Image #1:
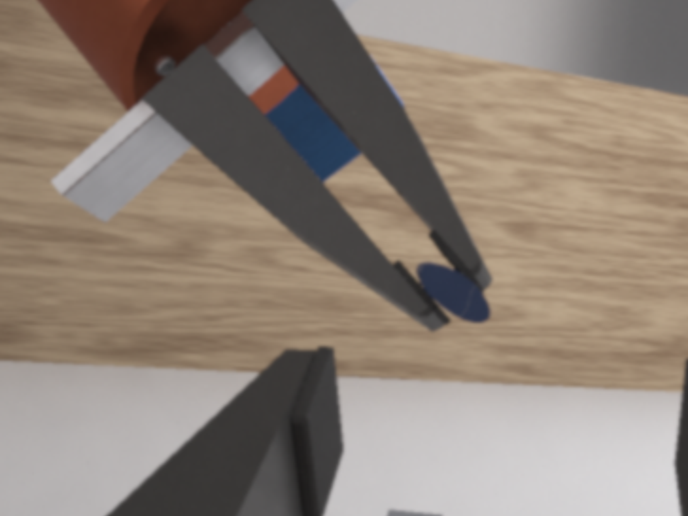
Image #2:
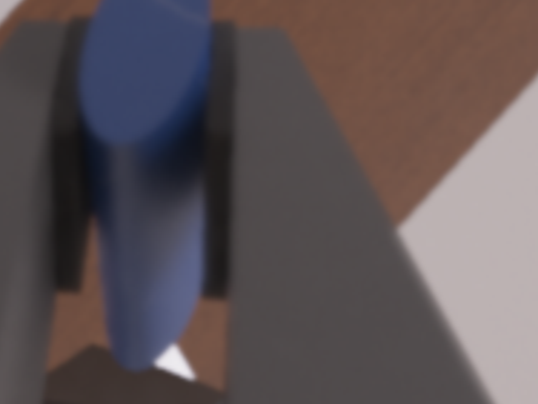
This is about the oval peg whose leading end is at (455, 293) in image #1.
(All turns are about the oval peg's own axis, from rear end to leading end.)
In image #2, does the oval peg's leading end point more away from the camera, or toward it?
Away

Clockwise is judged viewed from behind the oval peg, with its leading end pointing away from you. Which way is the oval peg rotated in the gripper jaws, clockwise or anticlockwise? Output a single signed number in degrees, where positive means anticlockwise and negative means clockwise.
-12

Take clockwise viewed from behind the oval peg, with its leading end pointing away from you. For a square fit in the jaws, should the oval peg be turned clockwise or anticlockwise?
Anticlockwise

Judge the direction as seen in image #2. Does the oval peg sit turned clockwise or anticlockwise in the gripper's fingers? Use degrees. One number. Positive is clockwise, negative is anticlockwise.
12
